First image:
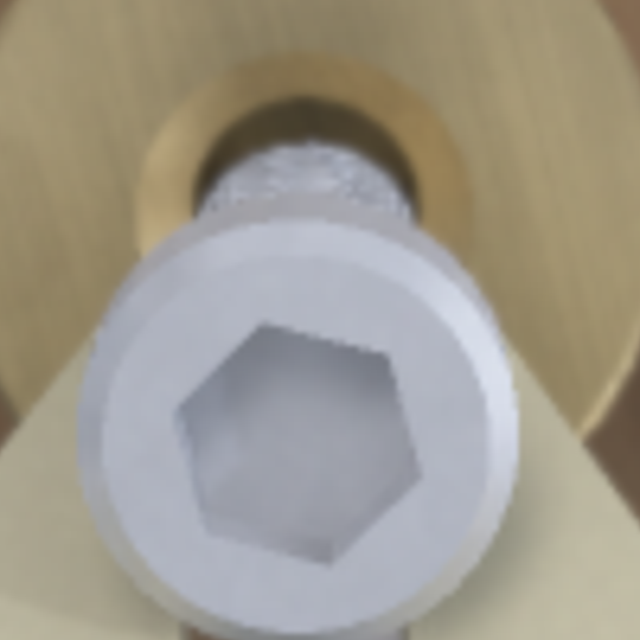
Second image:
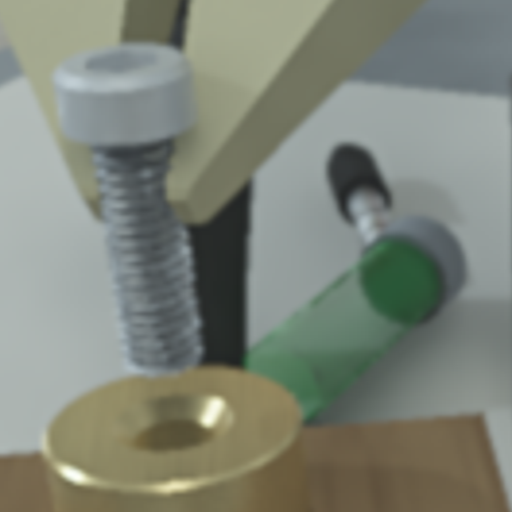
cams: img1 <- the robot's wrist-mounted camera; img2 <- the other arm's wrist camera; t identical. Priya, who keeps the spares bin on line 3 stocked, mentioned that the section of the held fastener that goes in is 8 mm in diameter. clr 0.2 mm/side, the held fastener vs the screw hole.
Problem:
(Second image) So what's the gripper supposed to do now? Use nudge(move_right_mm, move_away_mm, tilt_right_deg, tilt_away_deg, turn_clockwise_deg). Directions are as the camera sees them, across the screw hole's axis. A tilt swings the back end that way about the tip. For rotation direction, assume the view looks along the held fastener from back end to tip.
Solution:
nudge(0.0, 0.0, 0, 0, 0)
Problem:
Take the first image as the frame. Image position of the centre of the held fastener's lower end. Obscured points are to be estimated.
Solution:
(305, 254)
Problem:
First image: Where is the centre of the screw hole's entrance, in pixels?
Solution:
(305, 220)
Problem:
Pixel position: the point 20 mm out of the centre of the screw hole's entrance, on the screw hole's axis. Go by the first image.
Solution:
(303, 328)
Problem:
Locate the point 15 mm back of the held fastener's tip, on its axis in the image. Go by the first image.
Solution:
(301, 340)
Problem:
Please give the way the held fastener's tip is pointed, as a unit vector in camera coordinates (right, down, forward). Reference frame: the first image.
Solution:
[-0.01, -0.22, 0.98]
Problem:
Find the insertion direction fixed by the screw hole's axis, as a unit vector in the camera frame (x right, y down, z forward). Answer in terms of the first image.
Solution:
[-0.01, -0.22, 0.98]
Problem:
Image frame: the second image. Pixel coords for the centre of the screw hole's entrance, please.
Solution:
(172, 422)
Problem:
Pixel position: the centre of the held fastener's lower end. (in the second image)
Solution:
(163, 361)
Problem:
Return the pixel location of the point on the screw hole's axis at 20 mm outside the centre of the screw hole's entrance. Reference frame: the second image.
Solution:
(145, 235)
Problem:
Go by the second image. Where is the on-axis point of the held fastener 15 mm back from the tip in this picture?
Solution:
(143, 216)
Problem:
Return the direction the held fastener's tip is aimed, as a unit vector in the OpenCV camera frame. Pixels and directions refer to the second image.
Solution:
[0.05, 0.83, 0.56]
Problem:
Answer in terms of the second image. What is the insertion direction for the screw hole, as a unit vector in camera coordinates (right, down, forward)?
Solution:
[0.05, 0.83, 0.56]
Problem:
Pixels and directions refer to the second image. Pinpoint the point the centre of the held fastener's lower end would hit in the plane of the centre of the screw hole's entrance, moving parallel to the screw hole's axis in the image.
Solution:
(172, 422)
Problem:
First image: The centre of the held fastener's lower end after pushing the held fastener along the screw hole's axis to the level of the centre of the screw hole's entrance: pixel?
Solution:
(305, 220)
